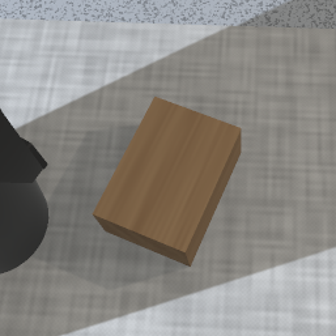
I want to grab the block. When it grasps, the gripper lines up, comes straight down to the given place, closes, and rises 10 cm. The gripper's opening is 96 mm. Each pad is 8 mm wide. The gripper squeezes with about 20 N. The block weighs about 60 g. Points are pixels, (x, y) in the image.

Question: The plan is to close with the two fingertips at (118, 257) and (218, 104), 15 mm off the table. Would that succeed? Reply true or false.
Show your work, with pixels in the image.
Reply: Way in: clear.
The fingers overlap it by 15 mm from their tips.
Width at the pads: 69 mm
Once gripped, the pads press on it about 5° from head-on.
Weight: about 60 g
Center of mass: (172, 180), 2 mm horizontally from the middle of where it's gripped
The pads can hold that.
Answer: true
